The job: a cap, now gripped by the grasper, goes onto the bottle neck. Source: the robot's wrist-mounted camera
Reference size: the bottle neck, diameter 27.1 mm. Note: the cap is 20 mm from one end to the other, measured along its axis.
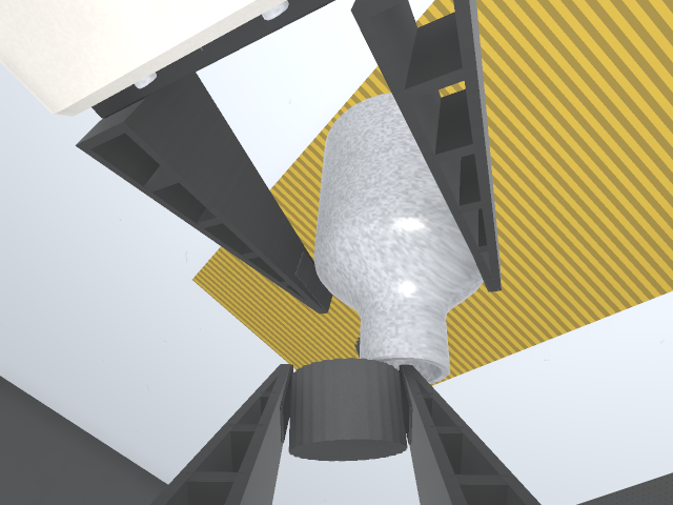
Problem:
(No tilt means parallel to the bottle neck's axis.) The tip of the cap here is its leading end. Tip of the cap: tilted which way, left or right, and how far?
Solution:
4.8° to the left
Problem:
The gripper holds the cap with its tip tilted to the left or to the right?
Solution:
The tip is tilted to the left.
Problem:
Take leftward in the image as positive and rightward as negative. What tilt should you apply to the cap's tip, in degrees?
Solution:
-4.8°
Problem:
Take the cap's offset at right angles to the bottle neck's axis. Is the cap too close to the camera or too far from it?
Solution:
Too close
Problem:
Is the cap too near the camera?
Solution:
Yes
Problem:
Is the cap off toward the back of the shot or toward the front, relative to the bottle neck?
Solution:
Toward the front
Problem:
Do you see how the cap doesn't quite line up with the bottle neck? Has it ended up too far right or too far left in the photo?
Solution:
It's ended up too far left.
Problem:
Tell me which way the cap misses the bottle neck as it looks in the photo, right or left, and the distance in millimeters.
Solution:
Left, 17.5 millimeters
